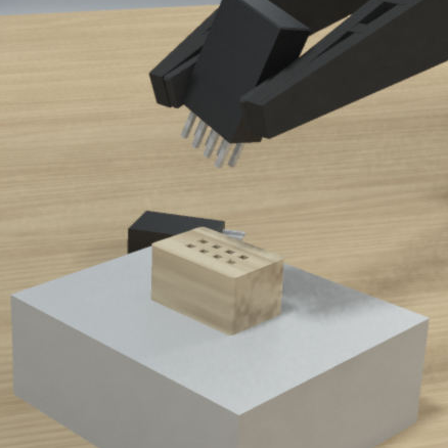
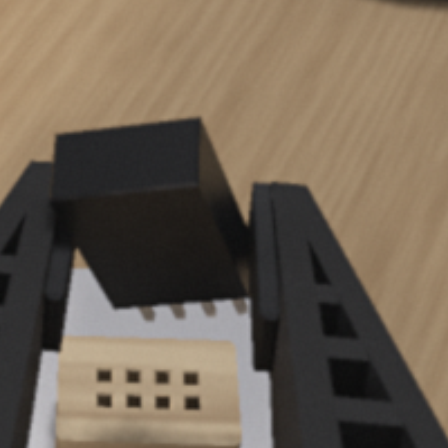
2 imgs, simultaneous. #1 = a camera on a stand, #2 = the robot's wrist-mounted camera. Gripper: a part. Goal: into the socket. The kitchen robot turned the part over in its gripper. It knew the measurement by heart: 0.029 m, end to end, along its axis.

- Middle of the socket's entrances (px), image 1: (217, 250)
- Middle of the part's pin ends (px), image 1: (207, 151)
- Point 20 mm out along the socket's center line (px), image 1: (221, 151)
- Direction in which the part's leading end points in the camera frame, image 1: [-0.31, 0.82, 0.49]
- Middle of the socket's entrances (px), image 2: (148, 389)
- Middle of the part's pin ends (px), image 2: (196, 299)
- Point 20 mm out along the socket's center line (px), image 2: (159, 287)
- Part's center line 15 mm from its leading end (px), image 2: (162, 232)
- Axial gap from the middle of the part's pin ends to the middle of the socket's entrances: 19 mm
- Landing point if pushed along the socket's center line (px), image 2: (183, 395)
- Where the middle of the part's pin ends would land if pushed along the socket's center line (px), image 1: (203, 243)
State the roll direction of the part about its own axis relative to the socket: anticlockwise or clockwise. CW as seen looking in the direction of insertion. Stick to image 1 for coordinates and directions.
Clockwise
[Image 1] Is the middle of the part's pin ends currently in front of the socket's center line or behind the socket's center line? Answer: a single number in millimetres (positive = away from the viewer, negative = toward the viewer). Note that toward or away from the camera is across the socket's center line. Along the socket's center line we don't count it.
+3
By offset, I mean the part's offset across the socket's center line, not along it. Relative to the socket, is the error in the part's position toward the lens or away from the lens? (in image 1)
Away from the lens
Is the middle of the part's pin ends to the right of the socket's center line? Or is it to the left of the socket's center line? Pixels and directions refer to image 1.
Left
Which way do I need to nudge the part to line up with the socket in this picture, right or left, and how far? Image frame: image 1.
Right, 3 mm
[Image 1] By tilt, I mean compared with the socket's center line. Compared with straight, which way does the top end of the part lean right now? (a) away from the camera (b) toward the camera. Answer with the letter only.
b
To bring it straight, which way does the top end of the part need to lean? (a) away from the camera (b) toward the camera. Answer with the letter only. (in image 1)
a
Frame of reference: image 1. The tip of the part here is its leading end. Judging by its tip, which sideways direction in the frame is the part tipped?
Left
